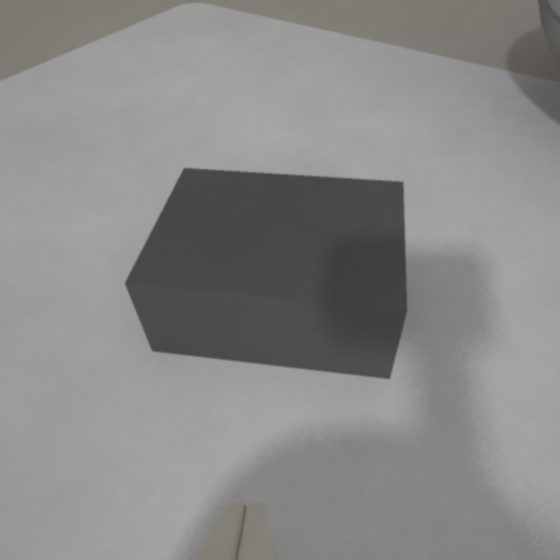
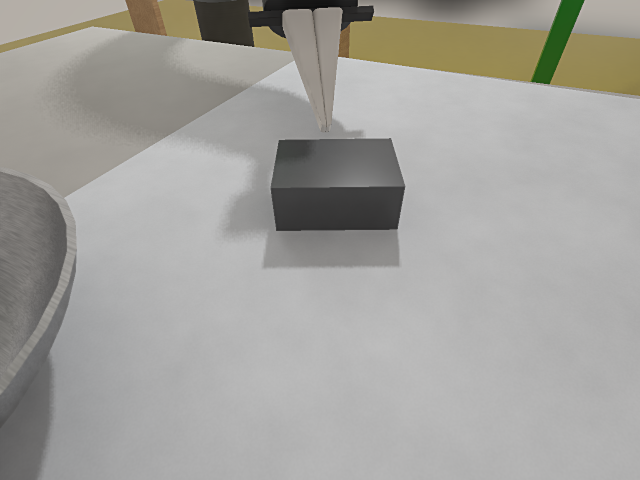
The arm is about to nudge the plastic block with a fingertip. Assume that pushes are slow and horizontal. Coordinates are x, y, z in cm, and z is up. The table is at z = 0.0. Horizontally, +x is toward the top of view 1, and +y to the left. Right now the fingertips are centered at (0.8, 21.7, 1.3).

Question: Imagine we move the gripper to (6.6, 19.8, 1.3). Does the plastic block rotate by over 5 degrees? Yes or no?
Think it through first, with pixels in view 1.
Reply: The push goes from (247, 526) to (324, 296).
In view 1, it goes mostly up.
The center of mass is at (279, 265).
The push's line passes right of the center of mass.
Pushing up, right of the center of mass, turns it counterclockwise.
Answer: Yes

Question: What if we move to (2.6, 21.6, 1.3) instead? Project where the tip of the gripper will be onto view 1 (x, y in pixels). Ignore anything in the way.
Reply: (255, 435)

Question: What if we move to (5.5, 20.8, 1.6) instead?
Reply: (287, 319)

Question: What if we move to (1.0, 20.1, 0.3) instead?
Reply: (325, 530)

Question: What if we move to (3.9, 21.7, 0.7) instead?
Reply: (255, 393)

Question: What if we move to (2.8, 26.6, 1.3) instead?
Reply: (28, 432)

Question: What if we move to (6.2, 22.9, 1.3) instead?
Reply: (209, 309)
